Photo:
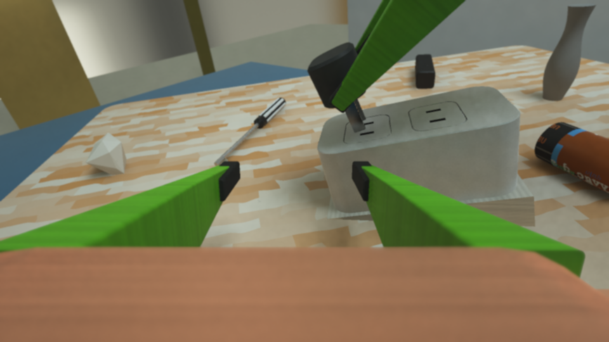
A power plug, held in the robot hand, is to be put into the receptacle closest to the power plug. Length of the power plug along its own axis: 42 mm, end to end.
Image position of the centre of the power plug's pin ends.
(360, 125)

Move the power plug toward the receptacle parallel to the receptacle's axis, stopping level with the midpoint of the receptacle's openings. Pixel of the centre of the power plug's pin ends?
(361, 129)

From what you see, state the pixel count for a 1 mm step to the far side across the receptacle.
0.7

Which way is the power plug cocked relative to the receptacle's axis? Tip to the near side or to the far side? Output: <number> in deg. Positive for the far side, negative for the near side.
-1

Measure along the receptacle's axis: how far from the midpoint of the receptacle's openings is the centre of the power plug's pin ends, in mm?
2.1 mm

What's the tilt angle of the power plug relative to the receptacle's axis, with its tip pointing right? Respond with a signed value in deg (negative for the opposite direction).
10

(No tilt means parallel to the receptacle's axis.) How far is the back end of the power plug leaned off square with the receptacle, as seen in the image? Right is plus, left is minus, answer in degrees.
-10°

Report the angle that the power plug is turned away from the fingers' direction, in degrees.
61

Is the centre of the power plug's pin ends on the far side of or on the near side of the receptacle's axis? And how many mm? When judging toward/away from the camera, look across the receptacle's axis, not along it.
0.6 mm to the far side

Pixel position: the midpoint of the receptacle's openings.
(367, 128)

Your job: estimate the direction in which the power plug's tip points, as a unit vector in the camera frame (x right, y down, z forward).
[0.45, 0.79, 0.41]

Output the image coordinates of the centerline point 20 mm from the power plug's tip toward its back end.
(346, 93)

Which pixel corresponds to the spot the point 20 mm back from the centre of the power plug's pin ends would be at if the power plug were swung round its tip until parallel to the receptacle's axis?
(353, 91)
